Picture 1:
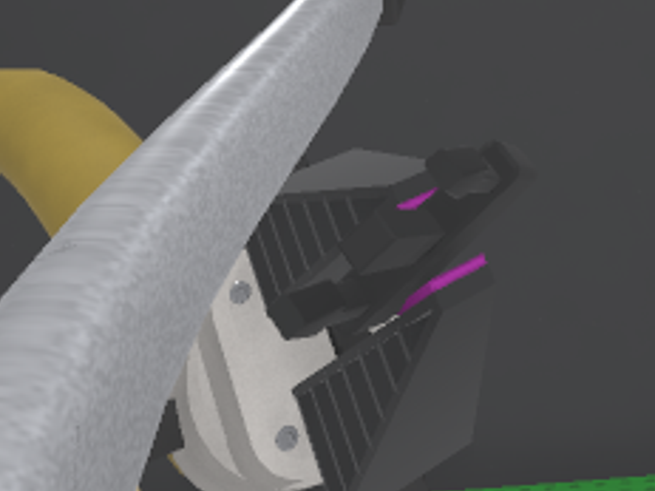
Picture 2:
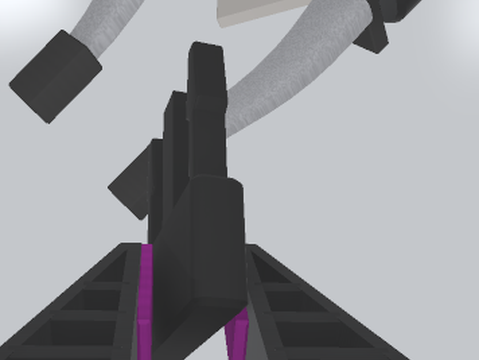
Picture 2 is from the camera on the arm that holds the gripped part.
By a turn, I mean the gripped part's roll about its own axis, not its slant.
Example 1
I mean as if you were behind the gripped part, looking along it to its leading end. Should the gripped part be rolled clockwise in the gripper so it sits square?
No
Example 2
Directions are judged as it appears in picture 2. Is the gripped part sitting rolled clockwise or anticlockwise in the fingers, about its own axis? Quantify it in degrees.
Clockwise, 14.3 degrees
